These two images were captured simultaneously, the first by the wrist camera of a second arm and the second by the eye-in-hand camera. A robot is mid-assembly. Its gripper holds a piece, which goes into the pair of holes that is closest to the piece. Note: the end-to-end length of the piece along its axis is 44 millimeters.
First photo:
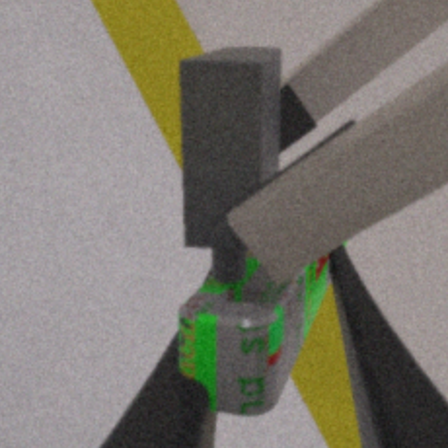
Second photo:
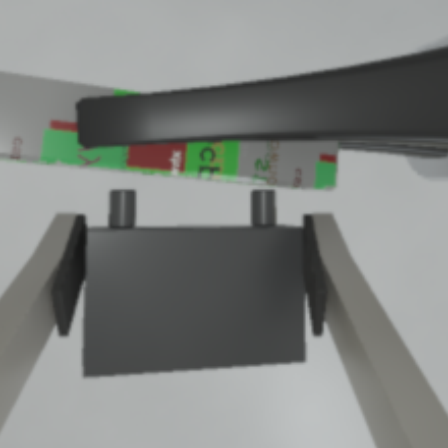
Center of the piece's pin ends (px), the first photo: (240, 243)
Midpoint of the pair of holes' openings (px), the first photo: (266, 264)
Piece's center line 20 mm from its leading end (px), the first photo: (240, 161)
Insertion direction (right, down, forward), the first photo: [-0.02, 0.98, 0.21]
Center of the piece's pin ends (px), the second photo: (195, 189)
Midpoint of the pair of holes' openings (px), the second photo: (226, 181)
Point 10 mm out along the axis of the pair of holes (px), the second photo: (223, 220)
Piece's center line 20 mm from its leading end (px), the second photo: (194, 266)
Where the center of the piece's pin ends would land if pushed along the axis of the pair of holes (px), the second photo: (195, 179)
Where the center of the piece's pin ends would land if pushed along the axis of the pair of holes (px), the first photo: (240, 254)
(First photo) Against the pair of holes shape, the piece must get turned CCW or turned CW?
CW
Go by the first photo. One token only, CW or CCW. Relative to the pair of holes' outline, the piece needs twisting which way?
CW
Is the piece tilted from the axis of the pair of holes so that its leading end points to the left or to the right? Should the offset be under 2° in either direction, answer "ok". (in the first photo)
ok
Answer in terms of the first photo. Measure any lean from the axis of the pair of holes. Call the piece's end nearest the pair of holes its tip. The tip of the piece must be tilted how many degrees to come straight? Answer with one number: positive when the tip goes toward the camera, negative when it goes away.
+5°
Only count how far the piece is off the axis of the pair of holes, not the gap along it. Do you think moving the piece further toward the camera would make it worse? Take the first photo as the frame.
No
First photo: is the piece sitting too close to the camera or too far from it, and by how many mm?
too far from the camera, 7.4 mm
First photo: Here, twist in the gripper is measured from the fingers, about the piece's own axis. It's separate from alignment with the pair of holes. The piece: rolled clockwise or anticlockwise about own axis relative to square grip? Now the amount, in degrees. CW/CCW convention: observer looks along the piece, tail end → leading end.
Clockwise, 14°
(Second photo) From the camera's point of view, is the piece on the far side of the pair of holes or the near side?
The far side
